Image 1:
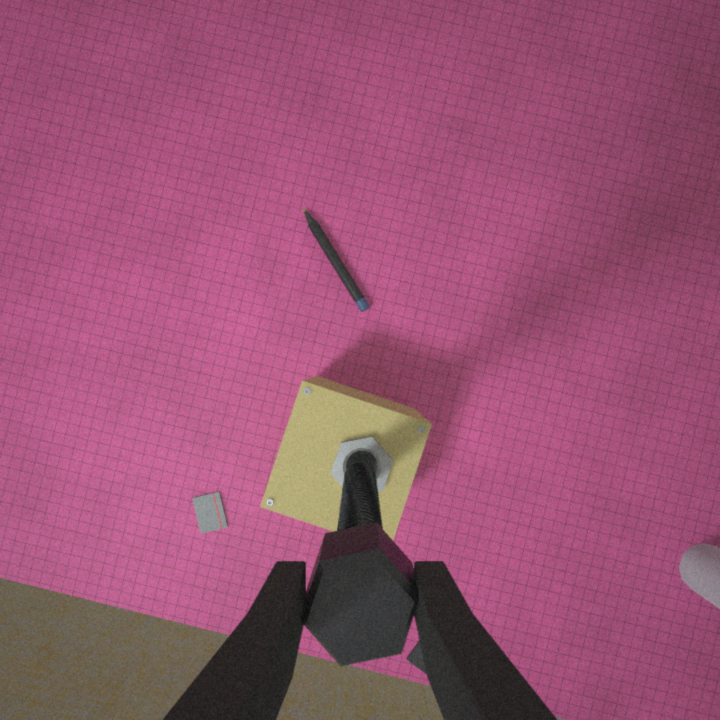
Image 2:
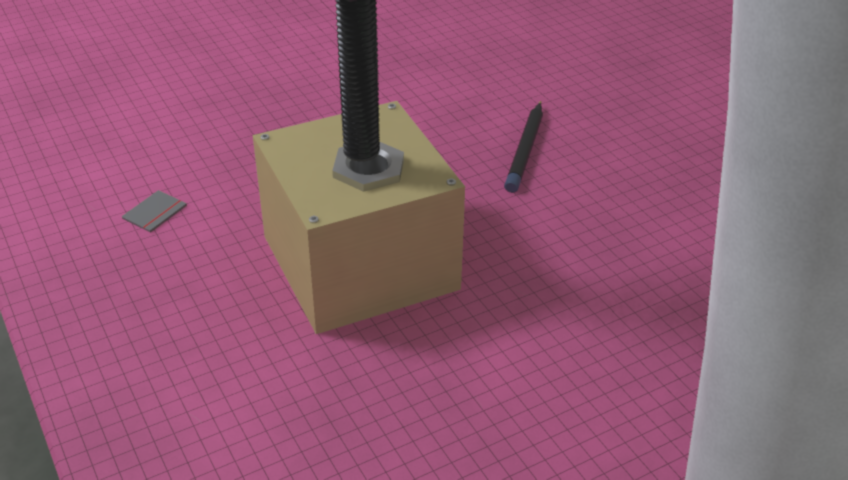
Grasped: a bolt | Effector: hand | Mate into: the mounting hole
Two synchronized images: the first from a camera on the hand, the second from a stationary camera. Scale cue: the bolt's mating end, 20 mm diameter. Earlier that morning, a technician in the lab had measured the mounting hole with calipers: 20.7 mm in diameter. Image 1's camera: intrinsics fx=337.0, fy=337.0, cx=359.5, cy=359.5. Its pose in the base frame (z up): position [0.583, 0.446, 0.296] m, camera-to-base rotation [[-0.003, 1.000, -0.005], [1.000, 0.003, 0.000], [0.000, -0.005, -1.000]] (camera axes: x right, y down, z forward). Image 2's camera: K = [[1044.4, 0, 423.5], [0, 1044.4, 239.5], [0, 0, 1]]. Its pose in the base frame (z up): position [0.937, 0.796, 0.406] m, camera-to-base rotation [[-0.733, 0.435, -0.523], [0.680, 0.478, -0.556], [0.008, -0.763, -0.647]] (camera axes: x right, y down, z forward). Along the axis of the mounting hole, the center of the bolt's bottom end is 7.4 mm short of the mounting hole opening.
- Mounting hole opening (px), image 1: (361, 467)
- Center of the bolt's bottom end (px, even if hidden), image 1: (360, 476)
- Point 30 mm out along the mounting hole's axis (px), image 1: (362, 484)
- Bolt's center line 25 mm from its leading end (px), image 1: (360, 492)
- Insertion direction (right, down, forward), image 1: [0.00, 0.01, 1.00]
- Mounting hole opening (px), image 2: (368, 161)
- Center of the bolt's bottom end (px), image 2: (361, 151)
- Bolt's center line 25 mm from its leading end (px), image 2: (360, 111)
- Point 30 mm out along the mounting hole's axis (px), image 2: (367, 113)
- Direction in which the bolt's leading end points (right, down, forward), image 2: [-0.01, 0.76, 0.65]
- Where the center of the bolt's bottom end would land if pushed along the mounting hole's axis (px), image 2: (362, 162)
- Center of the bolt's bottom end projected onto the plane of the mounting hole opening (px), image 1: (360, 472)

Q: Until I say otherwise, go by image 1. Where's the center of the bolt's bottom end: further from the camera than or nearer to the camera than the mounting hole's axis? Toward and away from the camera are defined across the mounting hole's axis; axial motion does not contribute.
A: Further

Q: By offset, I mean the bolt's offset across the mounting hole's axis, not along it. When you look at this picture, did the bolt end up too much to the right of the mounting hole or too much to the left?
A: left

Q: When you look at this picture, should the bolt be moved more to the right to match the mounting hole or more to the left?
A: right
